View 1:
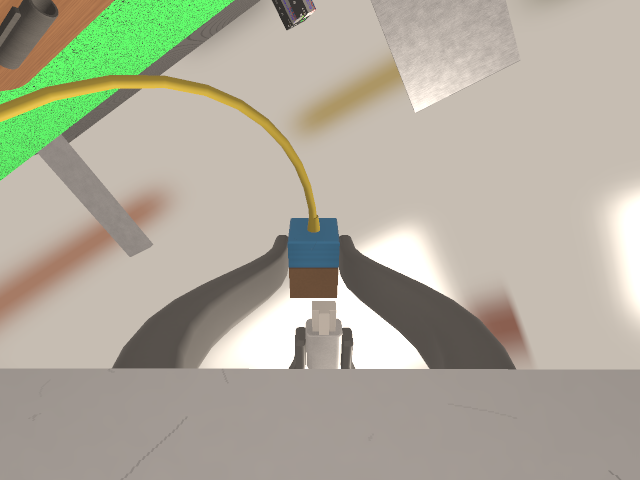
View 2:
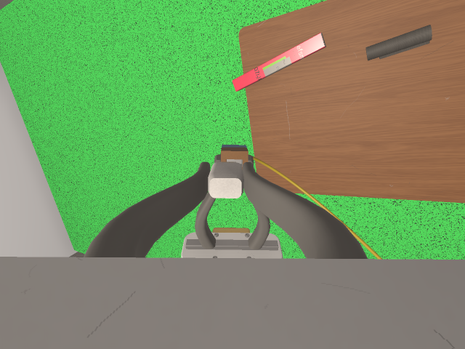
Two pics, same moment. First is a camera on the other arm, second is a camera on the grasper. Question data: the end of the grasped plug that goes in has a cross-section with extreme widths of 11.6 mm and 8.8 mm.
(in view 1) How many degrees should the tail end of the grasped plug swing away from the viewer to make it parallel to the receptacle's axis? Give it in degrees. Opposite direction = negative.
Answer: -1
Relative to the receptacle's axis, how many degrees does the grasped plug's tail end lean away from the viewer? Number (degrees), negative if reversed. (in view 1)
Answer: +1
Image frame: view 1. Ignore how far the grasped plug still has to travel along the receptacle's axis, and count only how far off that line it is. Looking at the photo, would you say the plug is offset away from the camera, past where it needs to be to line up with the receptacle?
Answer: Yes
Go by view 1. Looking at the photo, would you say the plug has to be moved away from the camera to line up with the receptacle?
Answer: No
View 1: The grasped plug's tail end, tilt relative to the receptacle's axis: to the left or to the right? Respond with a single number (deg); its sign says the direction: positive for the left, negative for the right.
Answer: -1
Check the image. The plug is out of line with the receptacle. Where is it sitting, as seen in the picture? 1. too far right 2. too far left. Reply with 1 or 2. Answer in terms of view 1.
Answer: 1
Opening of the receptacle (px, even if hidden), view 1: (313, 283)
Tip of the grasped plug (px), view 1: (323, 305)
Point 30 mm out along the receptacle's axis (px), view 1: (313, 329)
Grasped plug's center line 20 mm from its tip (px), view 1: (323, 333)
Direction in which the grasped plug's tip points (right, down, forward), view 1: [-0.01, -0.83, -0.56]
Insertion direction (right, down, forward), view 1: [0.00, -0.84, -0.54]
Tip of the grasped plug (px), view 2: (227, 166)
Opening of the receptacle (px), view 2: (234, 164)
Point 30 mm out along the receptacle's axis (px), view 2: (235, 175)
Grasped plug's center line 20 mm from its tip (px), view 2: (226, 174)
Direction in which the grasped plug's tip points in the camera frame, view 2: [0.02, -0.25, 0.97]
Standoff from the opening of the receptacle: 15.6 mm
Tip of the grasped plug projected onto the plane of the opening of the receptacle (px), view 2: (227, 161)
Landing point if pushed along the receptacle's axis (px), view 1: (324, 280)
